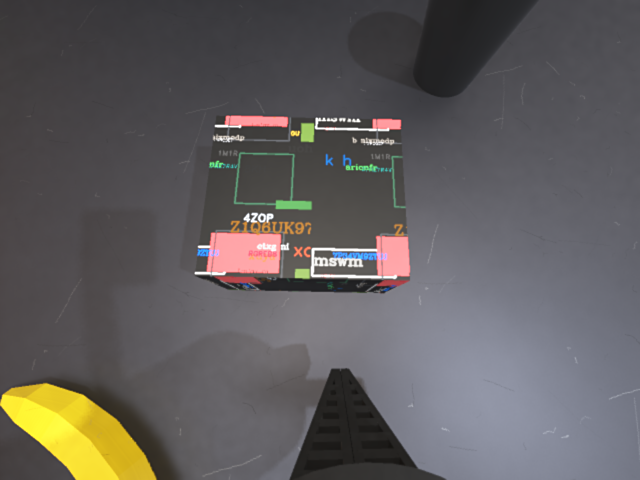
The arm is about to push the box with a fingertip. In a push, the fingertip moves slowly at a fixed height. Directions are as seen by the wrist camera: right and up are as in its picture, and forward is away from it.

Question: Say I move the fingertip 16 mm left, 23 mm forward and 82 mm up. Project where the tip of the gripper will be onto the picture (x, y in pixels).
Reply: [306, 204]

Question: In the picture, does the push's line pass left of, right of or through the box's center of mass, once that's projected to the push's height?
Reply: Through it

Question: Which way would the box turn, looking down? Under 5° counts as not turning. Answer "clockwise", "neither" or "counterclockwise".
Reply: neither
